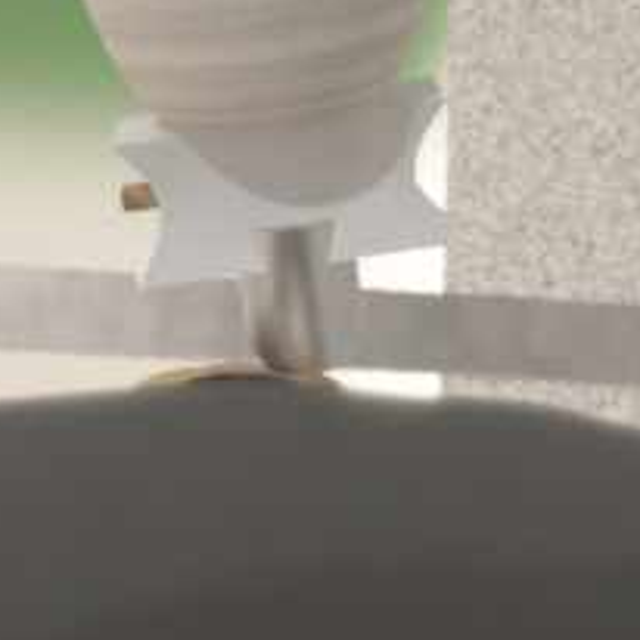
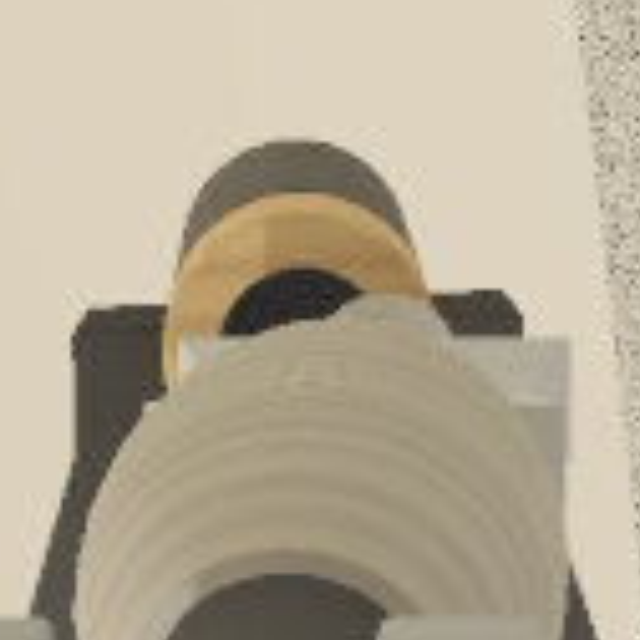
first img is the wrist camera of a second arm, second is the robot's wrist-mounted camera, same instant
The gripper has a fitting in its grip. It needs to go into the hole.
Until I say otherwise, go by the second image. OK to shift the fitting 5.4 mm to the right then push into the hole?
No. That move goes the wrong way. Swing the fitting's rear end 8° to the right and 9° toward the top of the picture, pivoting on its tip. Shift the fitting 5.4 mm to the left. Then slide it straight in.
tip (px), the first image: [310, 356]
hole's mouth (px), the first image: [239, 391]
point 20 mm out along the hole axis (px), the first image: [238, 129]
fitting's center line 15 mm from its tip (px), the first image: [284, 168]
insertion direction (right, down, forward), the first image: [0.00, 0.97, 0.22]
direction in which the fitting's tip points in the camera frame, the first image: [0.14, 0.92, 0.37]
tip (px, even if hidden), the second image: [389, 351]
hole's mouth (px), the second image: [301, 349]
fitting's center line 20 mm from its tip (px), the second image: [355, 474]
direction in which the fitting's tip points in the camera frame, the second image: [0.00, -0.21, 0.98]
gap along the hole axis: 2.7 mm
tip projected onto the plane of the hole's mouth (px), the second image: [387, 343]
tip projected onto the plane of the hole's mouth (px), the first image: [309, 390]
